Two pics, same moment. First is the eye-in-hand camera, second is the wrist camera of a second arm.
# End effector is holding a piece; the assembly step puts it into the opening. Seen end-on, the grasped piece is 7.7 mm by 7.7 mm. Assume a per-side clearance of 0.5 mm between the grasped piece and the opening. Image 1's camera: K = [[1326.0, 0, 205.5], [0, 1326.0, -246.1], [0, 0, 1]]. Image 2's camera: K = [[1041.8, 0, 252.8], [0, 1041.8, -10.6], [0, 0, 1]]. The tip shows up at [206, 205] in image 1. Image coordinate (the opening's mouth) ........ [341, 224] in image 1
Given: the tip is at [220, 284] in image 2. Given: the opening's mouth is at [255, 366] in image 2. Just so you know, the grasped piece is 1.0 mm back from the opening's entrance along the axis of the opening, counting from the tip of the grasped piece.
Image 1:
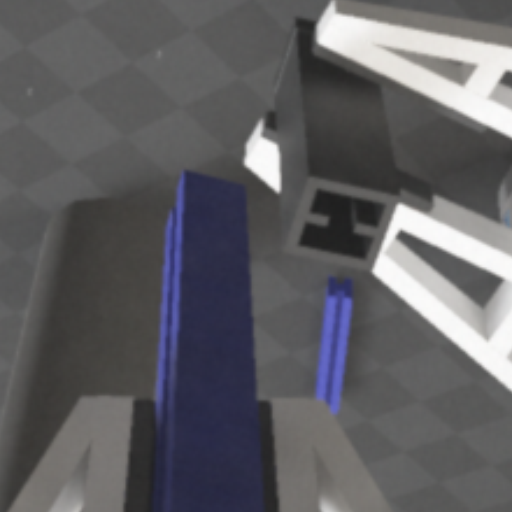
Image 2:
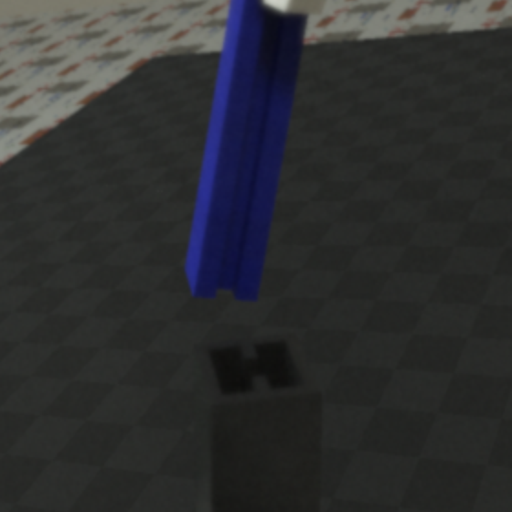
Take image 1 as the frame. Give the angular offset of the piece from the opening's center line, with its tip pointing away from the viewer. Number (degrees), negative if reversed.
10.3
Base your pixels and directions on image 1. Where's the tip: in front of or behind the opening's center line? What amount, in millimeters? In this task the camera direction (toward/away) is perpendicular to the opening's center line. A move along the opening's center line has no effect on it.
in front, 4 mm
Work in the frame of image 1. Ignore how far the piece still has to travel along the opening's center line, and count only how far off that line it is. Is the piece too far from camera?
No
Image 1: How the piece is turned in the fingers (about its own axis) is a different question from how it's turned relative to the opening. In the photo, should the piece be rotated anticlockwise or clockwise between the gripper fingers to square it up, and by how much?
It should be rotated 15.0° anticlockwise between the fingers.
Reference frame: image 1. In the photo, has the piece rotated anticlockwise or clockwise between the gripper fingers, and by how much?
It has rotated 15.0° clockwise between the fingers.
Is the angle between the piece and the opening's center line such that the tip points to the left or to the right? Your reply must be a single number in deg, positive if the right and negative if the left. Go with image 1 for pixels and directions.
-1.4
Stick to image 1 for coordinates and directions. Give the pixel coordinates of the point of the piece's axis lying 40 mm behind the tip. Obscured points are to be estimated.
[205, 430]
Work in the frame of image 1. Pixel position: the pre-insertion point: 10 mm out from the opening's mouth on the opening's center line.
[348, 284]
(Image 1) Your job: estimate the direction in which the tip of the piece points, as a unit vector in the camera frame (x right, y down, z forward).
[0.00, -0.17, 0.99]
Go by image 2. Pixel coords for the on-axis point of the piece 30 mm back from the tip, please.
[262, 44]
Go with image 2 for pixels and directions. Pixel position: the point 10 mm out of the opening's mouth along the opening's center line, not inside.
[255, 280]
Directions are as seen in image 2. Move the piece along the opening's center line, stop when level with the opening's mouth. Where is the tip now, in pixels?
[220, 292]
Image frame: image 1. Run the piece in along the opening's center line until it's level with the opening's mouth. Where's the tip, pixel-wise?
[206, 200]
